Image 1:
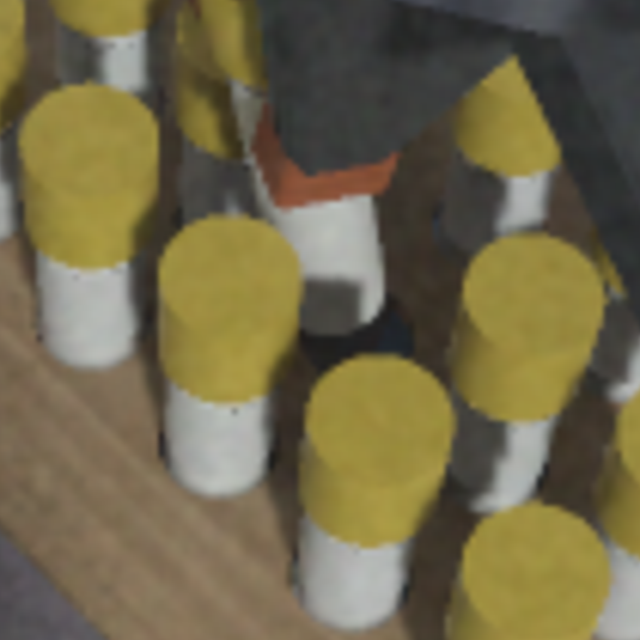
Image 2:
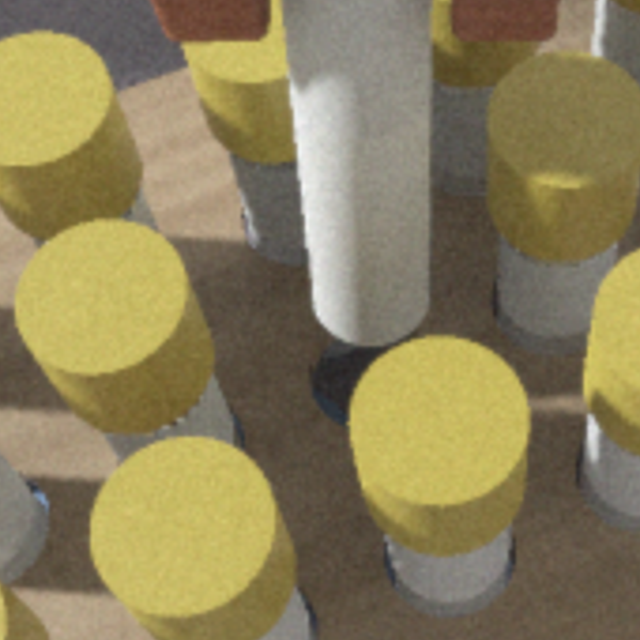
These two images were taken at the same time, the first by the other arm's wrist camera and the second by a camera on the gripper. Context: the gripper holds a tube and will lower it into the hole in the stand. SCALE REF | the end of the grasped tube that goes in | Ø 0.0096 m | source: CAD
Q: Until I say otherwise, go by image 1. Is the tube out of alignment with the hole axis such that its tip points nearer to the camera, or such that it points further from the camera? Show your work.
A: Tip at x=332, y=293
10 mm back along its center line: x=322, y=236
If it were straight, that would be at x=340, y=234
The difference has a component of 4.2 px nearer to the camera
At about 9.9 px/mm, that's 4.2 / 9.9 = 0.4 mm
Its top leans asin(0.4 / 10) = 2° that way, so its tip points further from the camera
So: further
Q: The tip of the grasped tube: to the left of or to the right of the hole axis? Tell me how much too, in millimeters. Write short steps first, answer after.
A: Tip at x=332, y=293, hole at x=357, y=333
Gap along the axis ≈ 7.9 mm
Pushed straight in, it lands at x=326, y=337
Its miss has a component of 30.1 px to the left
Scale that way ≈ 10.92 px/mm
Offset = 30.1 / 10.92 = 2.8 mm
So: left, 2.8 mm
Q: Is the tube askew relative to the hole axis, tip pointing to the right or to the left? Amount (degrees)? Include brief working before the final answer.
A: Tip at x=332, y=293
10 mm back along its center line: x=322, y=236
If it were straight, that would be at x=340, y=234
The difference has a component of 18.4 px to the left
At about 11.69 px/mm, that's 18.4 / 11.69 = 1.6 mm
Its top leans asin(1.6 / 10) = 9° that way, so its tip points to the right
So: right, 9°
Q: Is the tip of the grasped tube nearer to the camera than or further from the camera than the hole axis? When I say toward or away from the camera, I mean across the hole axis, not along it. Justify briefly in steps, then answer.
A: Image 1: tip at x=332, y=293, hole at x=357, y=333
Image 2: tip at x=371, y=302, hole at x=371, y=372
Let g be the gap along the axis, d the offset away from image 1's camera, and s the offset to the right in image 1
s ≈ -2.8 mm
In image 1 it looks 3.2 mm out along the axis: 0.5 g + 0.87 d + 0.01 s = 3.2
In image 2 it looks 5.6 mm out along the axis: 0.4 g - 0.57 d - 0.72 s = 5.6
Solving: g = 7.8 mm, d = -0.8 mm
So: nearer
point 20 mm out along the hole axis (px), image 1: x=376, y=218
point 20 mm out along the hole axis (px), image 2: x=352, y=265
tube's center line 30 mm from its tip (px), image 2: x=358, y=41
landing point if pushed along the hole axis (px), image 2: x=378, y=342
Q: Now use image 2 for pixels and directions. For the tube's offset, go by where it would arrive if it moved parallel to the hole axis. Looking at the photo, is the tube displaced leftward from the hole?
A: No
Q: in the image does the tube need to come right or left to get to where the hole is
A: left
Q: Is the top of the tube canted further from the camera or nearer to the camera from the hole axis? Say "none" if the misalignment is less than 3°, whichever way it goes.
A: further
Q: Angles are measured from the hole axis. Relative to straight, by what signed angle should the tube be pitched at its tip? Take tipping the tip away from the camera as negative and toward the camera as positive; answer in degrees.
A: -9°
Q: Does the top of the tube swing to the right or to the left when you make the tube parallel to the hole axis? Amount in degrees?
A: left, 4°
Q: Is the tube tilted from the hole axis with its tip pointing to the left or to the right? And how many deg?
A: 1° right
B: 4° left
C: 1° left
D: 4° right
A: B
